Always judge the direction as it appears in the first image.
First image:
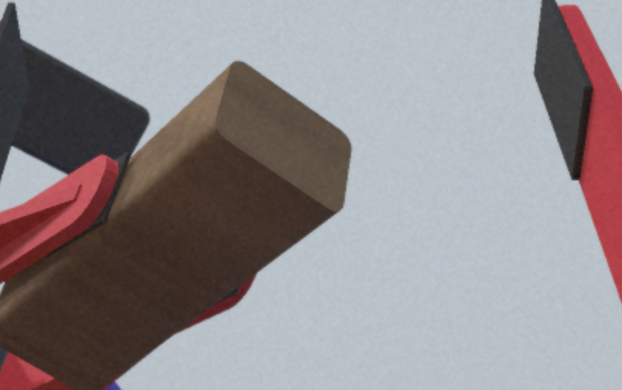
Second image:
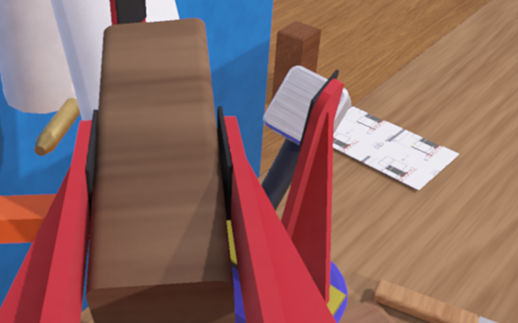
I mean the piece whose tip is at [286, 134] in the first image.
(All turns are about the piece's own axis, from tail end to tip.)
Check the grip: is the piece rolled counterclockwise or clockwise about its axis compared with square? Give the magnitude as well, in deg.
clockwise, 4°
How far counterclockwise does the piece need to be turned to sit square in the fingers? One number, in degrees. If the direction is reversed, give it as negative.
4
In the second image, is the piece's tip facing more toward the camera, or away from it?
away
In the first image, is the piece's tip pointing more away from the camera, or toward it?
toward
